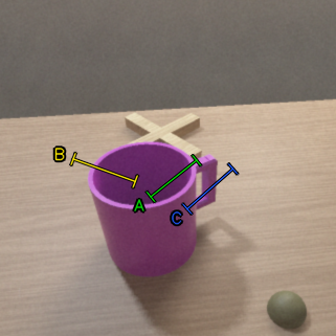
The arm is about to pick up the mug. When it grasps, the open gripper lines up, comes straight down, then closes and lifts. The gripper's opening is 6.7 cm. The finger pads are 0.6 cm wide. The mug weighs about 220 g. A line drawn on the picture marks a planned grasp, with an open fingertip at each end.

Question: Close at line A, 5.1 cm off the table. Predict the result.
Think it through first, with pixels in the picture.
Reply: Open fingertips: (150, 196) and (196, 160)
Way in: clear.
The fingers overlap it by 3.3 cm from their tips.
Width at the pads: 0.3 cm
Once gripped, the pads press on it head-on.
Weight: about 220 g
Center of mass: (154, 212), 3.5 cm horizontally from the middle of where it's gripped
The pads can hold that.
Answer: It's held firmly, and lifts cleanly.
